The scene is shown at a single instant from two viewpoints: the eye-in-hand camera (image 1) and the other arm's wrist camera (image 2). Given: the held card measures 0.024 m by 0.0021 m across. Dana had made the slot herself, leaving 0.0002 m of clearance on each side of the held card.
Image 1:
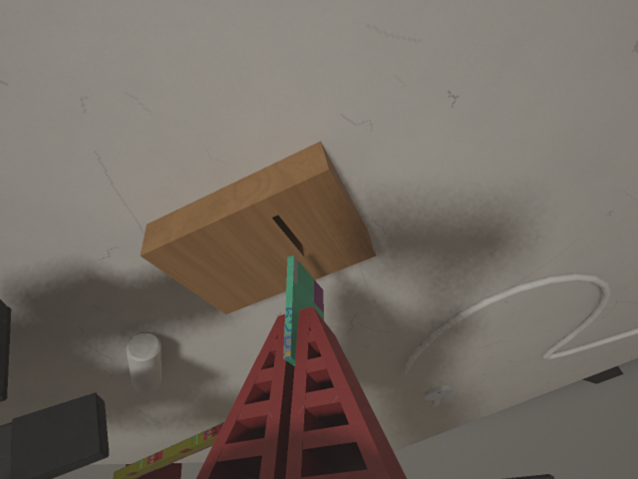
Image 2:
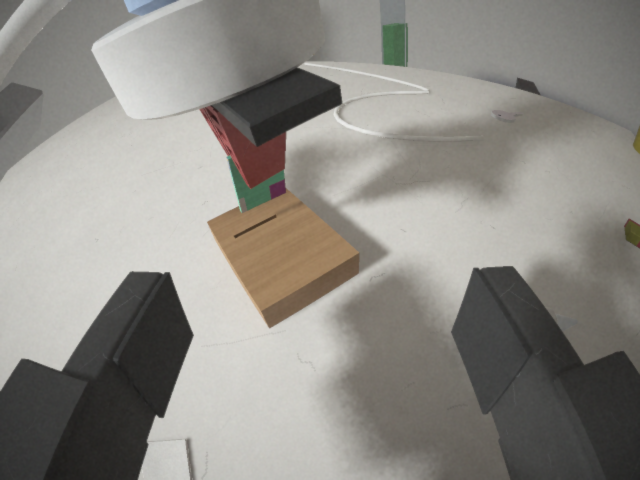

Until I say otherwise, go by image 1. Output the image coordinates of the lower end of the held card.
(306,274)
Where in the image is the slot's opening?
(292,237)
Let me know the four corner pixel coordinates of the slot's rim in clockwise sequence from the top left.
(271,217), (278,214), (310,254), (304,257)
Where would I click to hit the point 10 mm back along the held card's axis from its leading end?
(306,301)
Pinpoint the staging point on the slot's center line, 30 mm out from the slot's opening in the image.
(304,315)
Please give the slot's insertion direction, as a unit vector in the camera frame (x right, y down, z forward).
[-0.16, -0.75, 0.65]
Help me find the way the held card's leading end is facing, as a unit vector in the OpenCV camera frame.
[-0.01, -0.80, 0.60]
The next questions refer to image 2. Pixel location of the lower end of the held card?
(263,201)
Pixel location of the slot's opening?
(256,226)
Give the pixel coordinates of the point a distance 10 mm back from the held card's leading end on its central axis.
(260,186)
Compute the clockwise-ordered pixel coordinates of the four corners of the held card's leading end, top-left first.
(240,211), (284,190), (286,193), (242,213)
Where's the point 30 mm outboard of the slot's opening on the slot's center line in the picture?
(240,175)
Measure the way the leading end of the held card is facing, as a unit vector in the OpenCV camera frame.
[0.00, 0.61, 0.79]
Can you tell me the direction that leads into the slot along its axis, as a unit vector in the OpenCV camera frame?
[0.10, 0.70, 0.70]
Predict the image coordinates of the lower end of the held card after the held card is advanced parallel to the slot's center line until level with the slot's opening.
(268,219)
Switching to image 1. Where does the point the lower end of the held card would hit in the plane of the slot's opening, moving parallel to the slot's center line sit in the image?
(302,248)
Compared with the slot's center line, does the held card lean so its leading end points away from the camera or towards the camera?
Towards
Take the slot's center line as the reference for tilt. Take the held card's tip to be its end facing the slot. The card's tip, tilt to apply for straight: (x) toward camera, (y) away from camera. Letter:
y
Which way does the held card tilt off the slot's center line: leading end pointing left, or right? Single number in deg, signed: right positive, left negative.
9
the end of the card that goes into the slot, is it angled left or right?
right
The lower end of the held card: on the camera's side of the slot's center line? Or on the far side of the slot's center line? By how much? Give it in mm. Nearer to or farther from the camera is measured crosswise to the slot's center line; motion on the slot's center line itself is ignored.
Far side, 7 mm
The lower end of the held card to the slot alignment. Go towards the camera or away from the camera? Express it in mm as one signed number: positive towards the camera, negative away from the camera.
7
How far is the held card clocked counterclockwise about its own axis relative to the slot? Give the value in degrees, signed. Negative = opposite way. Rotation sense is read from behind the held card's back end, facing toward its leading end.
-1
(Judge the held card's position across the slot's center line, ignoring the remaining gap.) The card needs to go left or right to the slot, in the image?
Left
